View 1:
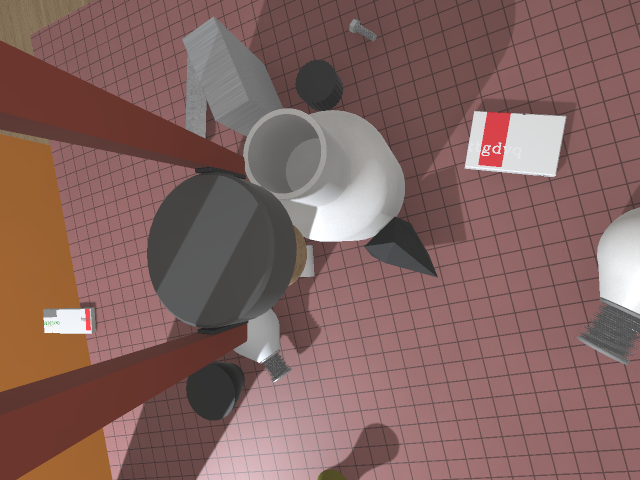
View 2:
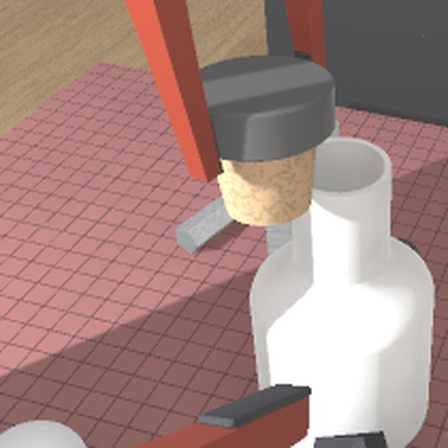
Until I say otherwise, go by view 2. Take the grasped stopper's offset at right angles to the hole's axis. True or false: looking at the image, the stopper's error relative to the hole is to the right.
False
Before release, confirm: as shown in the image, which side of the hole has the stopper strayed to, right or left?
Left
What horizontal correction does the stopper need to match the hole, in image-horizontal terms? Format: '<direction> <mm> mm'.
right 24.0 mm
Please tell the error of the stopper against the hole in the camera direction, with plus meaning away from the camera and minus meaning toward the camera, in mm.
-32.2 mm
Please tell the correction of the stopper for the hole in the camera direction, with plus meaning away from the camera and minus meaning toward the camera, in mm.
+32.2 mm
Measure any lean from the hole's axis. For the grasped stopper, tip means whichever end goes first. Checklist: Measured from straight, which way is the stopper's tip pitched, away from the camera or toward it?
The tip is pitched 6.4° toward the camera.
